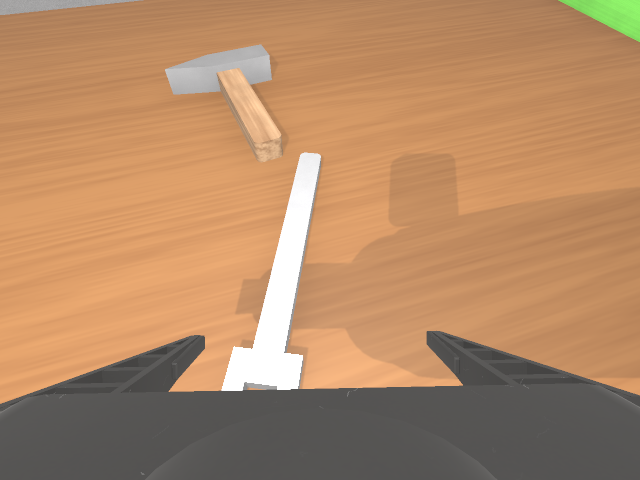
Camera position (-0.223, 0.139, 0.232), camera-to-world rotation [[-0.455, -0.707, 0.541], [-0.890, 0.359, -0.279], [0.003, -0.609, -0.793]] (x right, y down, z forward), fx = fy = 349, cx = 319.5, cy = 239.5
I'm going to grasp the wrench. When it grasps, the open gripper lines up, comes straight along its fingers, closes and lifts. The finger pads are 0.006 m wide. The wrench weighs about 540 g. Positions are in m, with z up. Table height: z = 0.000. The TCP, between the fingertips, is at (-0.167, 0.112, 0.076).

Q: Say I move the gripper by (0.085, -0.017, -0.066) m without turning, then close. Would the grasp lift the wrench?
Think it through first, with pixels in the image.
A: Open fingertips: (218, 267) and (353, 265)
Their height above the table: 0.010 m
Way in: clear.
The fingers overlap it by 0.005 m from their tips.
Width at the pads: 0.021 m
Once gripped, the pads press on it about 10° from head-on.
Weight: about 540 g
Center of mass: (287, 271)
The pads can hold that.
Answer: Yes.
